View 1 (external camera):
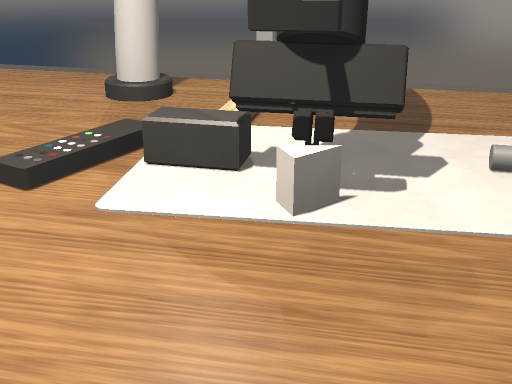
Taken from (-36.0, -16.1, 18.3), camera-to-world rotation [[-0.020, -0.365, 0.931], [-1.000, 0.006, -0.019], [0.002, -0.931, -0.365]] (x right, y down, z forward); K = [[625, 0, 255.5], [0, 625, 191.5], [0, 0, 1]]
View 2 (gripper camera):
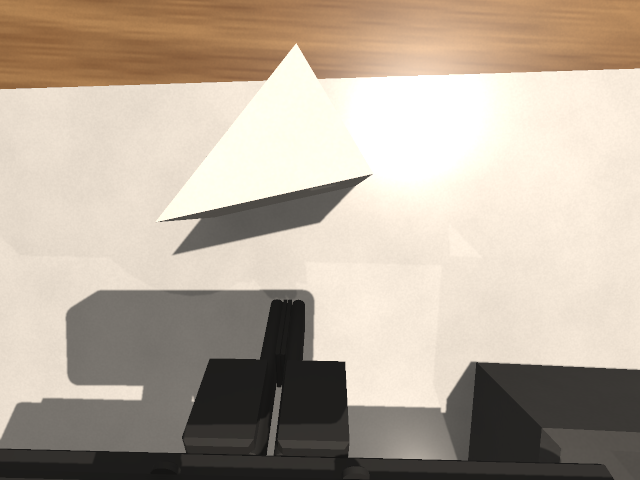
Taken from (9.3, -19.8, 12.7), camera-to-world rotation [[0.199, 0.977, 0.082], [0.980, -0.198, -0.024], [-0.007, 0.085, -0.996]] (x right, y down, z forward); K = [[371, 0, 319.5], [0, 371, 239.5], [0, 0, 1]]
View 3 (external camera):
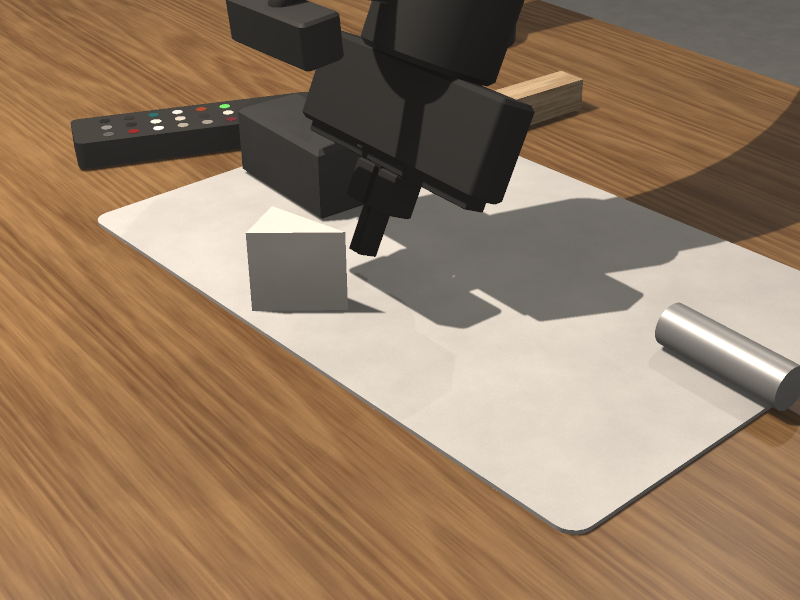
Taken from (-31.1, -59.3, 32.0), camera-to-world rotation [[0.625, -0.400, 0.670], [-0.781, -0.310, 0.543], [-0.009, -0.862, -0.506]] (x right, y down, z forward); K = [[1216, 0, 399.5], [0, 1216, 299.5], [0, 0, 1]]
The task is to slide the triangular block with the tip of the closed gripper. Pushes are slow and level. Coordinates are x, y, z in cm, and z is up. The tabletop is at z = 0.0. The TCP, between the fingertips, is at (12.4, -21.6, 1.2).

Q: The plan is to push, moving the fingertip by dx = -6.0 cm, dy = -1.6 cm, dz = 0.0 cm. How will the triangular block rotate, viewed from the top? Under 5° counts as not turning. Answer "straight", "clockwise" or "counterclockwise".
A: clockwise

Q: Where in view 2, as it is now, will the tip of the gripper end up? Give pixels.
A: (195, 137)

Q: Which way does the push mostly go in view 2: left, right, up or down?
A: up

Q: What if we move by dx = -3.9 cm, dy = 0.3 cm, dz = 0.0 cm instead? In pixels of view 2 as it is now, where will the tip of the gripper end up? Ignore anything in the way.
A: (273, 190)

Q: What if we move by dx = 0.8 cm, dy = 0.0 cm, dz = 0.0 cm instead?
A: (293, 338)

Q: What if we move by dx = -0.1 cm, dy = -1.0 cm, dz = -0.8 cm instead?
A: (261, 312)

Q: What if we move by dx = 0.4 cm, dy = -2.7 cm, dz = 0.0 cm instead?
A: (209, 343)
